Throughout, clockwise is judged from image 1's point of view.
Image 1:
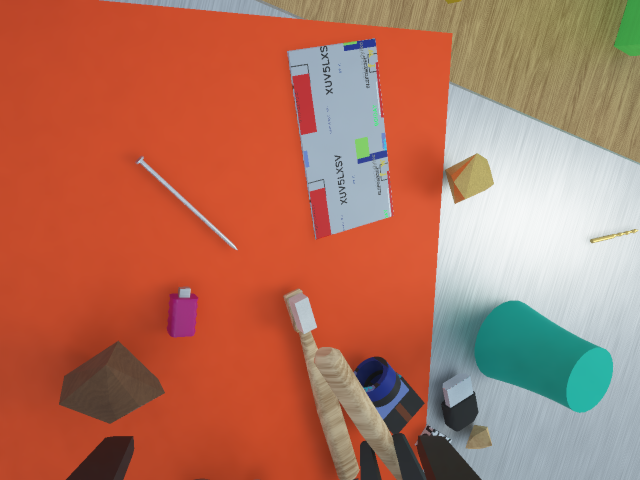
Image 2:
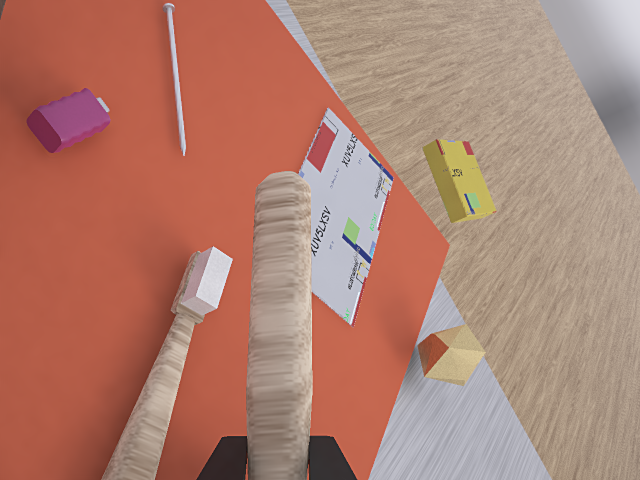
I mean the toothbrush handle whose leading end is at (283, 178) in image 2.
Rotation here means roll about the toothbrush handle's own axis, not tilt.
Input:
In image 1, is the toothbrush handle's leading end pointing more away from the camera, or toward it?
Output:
toward
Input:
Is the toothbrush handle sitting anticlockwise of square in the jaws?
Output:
no
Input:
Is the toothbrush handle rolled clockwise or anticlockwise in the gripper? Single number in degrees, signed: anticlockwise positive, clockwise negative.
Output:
-19
